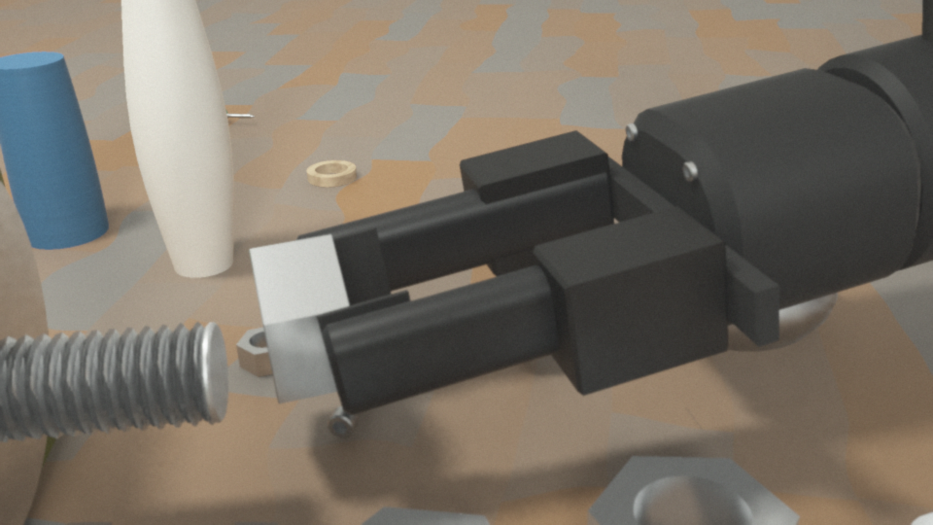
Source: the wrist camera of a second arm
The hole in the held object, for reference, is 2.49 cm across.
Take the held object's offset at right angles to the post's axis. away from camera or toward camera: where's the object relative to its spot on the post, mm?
away from camera, 23.1 mm
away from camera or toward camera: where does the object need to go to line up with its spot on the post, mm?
toward camera, 23.1 mm
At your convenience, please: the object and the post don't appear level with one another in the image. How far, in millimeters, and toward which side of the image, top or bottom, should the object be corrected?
Toward the bottom, 9.8 mm
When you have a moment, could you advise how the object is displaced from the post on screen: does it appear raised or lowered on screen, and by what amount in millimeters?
Raised, 9.8 mm
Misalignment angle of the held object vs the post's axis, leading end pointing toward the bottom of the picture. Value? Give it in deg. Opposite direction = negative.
+7
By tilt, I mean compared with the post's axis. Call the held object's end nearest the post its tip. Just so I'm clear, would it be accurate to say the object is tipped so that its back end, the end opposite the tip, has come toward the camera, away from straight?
No
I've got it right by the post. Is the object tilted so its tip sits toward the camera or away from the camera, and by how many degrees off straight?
Tip toward the camera, 8°
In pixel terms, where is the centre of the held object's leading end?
(263, 327)
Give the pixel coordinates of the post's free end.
(219, 372)
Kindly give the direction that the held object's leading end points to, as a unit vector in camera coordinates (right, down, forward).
[-0.96, 0.18, -0.21]
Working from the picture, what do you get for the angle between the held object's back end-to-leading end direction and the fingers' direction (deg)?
5 degrees
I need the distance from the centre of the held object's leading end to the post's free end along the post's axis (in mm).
7.4 mm
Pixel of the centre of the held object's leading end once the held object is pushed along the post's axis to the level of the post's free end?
(234, 329)
